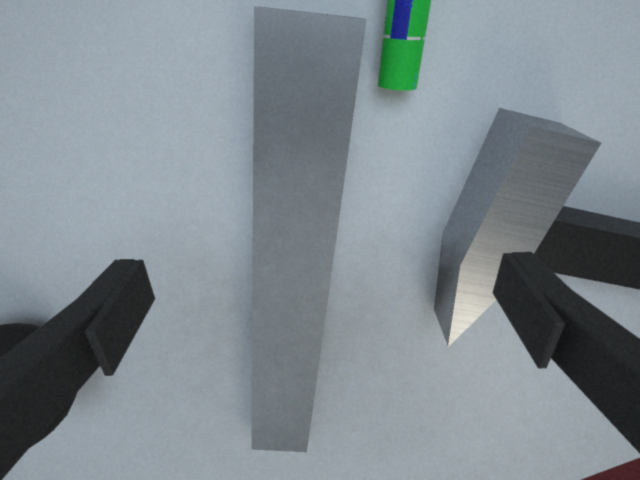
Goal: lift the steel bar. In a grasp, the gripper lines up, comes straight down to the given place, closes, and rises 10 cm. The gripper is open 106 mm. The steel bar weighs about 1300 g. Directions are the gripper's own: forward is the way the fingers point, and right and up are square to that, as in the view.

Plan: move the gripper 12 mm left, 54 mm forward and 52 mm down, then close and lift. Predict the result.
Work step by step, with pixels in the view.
Open fingertips: [192, 298] and [405, 294]
Their height above the table: 26 mm
Way in: clear.
Between the pads: nothing. They close 11 mm short of it.
Answer: The fingers miss it, and close on air.

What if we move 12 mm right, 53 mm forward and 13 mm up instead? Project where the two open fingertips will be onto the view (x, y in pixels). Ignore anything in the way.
[219, 173] and [482, 167]

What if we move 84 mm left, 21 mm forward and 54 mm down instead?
[3, 353] and [250, 349]

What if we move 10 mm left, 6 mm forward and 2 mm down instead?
[125, 272] and [455, 266]

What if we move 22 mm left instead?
[79, 280] and [425, 274]

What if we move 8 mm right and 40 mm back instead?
[119, 390] and [608, 382]

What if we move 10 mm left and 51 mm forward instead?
[170, 205] and [423, 200]

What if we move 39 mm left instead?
[23, 281] and [369, 275]
